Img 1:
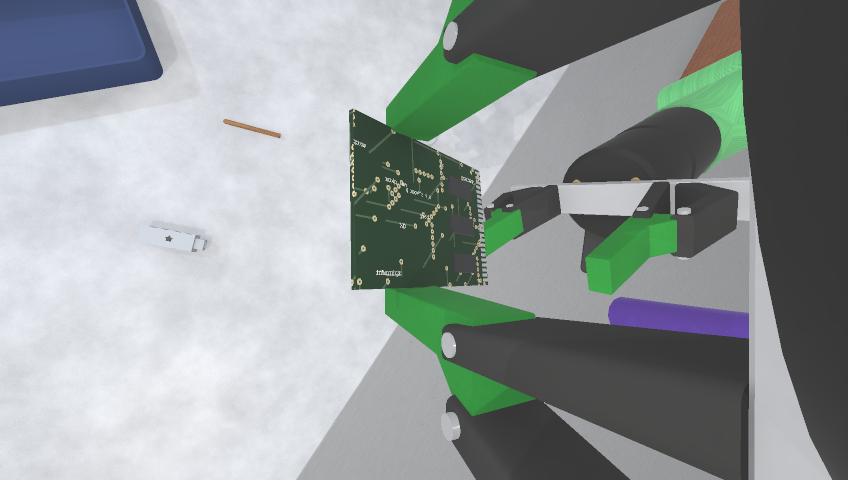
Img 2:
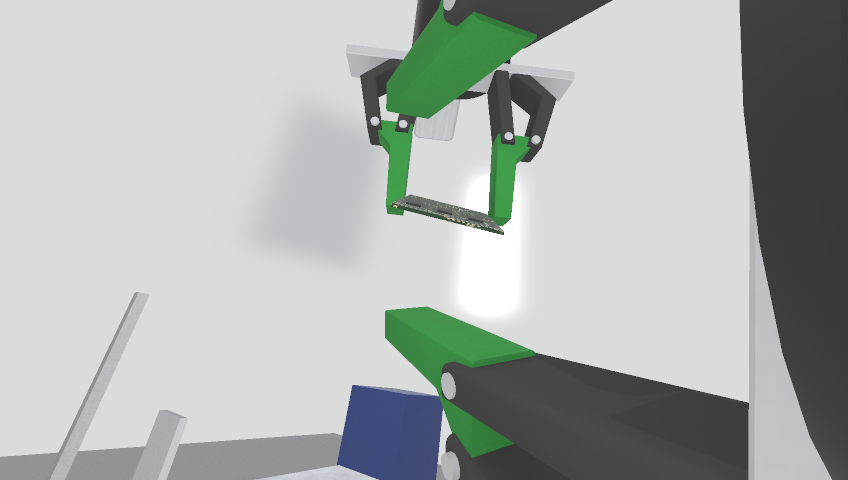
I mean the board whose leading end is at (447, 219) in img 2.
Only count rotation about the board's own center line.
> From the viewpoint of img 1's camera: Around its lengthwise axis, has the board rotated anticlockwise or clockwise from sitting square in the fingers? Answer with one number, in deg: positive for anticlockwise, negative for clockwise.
+8
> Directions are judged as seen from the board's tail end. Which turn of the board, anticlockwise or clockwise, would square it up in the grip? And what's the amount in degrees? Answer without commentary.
8° clockwise
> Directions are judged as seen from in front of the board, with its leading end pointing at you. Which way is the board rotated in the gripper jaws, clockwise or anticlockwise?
Clockwise
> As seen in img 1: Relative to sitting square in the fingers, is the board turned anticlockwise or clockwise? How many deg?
8° anticlockwise
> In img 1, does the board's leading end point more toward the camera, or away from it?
Away
